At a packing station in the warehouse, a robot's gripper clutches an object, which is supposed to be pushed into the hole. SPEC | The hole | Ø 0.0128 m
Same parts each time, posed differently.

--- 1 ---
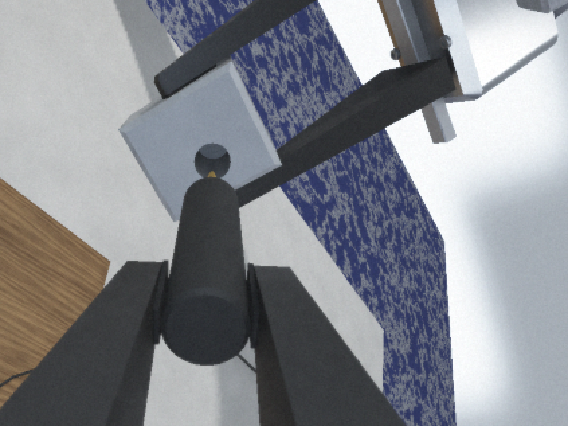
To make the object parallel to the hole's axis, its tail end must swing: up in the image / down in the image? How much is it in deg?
0.0°
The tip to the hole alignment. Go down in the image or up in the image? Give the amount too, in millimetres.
1.6 mm up
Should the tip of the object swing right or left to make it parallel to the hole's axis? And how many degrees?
0.0°
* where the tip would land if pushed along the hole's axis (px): (212,166)

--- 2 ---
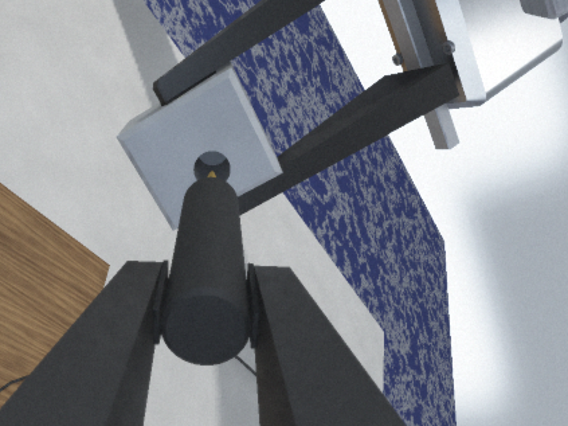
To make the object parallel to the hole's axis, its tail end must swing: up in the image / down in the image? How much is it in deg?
0.0°
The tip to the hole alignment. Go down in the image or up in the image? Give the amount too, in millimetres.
0.0 mm
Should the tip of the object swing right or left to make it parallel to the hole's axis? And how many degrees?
0.0°
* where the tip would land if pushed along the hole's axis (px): (212,169)

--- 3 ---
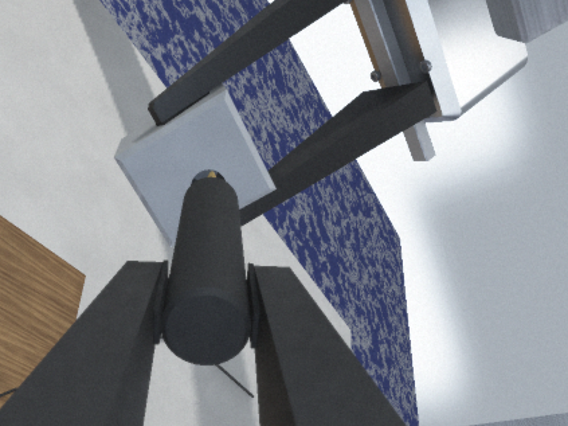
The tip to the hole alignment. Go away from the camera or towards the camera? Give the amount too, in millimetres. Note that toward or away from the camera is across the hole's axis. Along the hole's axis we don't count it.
6.5 mm away
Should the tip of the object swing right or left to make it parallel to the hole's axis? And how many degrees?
4.2° left
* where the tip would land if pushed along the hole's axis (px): (210,168)
